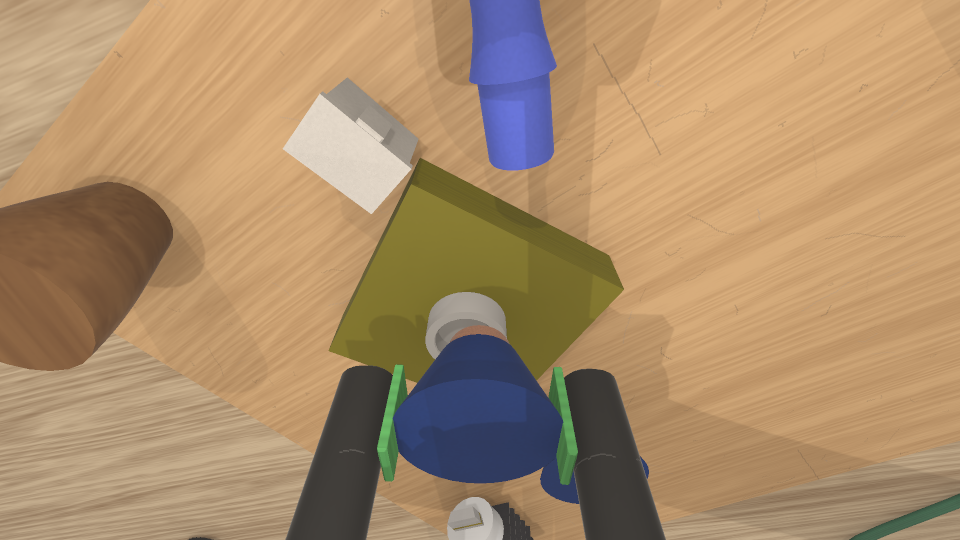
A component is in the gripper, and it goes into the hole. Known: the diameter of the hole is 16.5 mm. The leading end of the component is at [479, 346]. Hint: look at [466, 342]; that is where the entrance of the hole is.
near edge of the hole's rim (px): [466, 319]
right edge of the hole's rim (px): [497, 343]
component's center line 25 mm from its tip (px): [477, 429]
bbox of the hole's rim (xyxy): [435, 319, 496, 363]
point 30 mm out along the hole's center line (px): [461, 445]
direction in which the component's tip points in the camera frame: [0.02, -0.57, 0.82]
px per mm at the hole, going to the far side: 2.7
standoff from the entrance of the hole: 0.11 cm
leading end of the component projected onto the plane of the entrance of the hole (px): [479, 343]
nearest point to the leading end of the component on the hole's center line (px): [466, 345]
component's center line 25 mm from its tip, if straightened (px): [478, 430]
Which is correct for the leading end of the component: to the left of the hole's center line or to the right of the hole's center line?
right
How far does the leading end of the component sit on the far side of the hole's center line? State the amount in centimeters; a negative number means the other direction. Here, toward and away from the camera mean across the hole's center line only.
0.03
